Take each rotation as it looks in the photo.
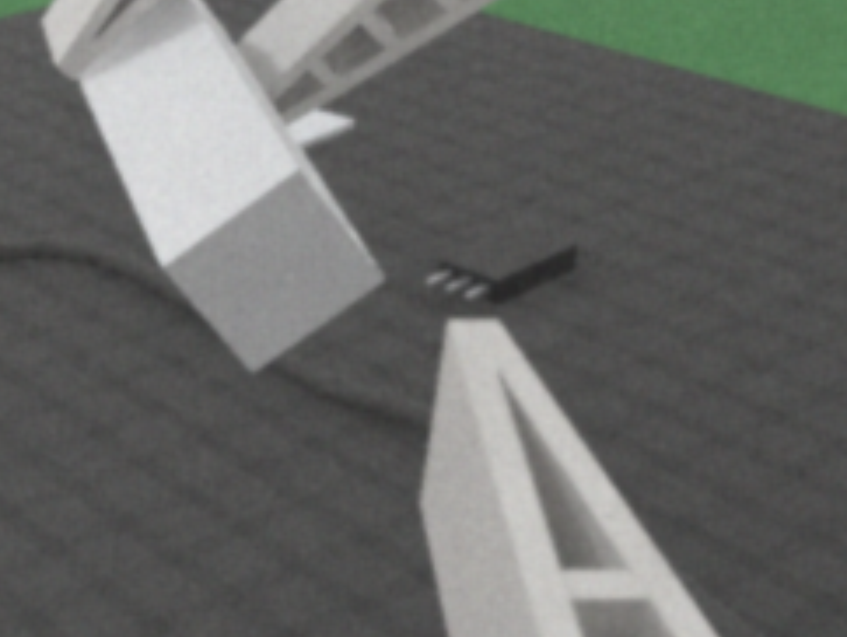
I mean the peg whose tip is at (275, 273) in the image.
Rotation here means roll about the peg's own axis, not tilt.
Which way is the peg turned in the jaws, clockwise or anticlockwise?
clockwise

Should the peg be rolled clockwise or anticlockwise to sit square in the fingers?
anticlockwise
